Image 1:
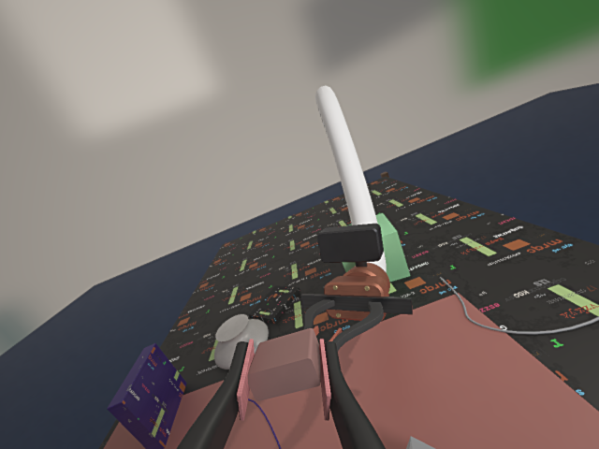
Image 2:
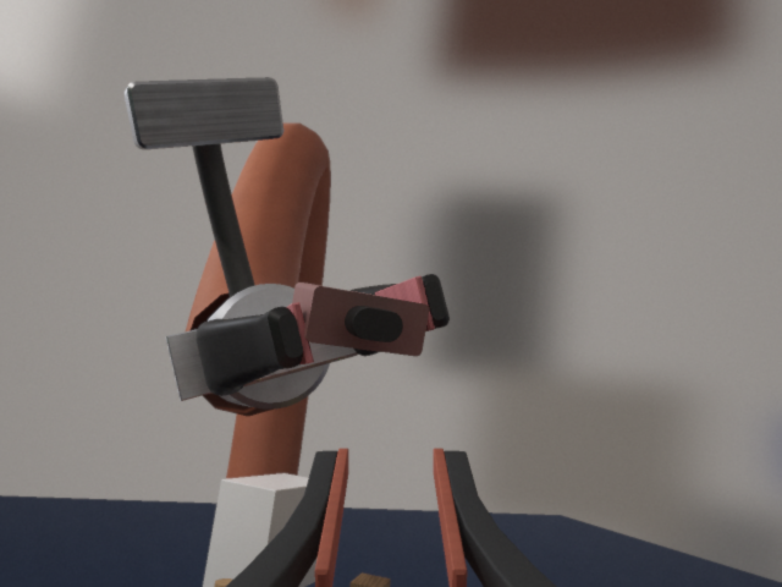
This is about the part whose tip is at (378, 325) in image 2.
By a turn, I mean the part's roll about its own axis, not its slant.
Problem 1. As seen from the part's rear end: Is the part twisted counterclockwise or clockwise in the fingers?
Counterclockwise
